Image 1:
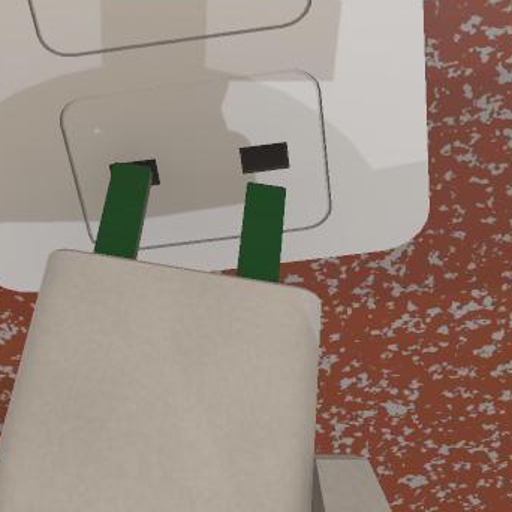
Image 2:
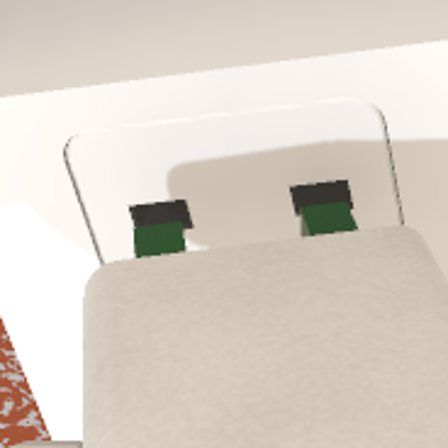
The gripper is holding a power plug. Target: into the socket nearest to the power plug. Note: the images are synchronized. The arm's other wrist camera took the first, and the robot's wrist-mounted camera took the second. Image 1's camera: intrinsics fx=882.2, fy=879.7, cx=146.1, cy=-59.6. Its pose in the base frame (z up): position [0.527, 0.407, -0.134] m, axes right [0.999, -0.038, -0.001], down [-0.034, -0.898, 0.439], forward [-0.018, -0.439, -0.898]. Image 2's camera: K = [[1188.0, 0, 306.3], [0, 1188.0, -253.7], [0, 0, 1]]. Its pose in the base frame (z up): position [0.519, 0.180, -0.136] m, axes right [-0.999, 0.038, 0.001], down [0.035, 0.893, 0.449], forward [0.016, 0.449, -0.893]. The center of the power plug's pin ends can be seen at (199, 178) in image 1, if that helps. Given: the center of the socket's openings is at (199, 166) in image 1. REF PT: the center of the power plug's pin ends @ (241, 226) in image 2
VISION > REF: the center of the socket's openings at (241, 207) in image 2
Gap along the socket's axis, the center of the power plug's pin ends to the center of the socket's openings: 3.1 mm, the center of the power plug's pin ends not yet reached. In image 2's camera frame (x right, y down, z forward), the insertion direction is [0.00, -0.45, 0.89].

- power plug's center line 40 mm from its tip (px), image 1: (157, 446)
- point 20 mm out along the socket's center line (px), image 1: (206, 256)
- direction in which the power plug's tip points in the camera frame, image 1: [0.18, -0.72, 0.67]
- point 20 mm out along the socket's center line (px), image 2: (232, 340)
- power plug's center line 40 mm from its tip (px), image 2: (292, 423)
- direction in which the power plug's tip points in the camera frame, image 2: [-0.18, -0.09, 0.98]
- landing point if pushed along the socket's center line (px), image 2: (242, 208)
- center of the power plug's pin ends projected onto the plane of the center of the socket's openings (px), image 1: (198, 166)
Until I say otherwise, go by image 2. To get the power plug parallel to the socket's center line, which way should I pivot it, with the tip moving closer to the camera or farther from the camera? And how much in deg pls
closer, 22°
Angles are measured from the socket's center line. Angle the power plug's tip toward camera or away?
toward
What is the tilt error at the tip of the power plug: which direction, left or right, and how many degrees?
Left, 9°
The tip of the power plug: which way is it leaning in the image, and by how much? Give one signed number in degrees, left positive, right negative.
9°
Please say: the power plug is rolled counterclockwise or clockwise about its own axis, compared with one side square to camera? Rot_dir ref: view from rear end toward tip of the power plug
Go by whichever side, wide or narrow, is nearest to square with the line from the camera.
clockwise
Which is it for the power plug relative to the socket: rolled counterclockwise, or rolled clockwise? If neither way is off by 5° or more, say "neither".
clockwise
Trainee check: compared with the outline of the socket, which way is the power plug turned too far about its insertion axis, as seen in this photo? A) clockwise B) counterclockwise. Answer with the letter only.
A
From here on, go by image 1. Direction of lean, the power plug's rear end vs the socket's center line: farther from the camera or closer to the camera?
farther
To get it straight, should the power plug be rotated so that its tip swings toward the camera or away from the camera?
Away from the camera
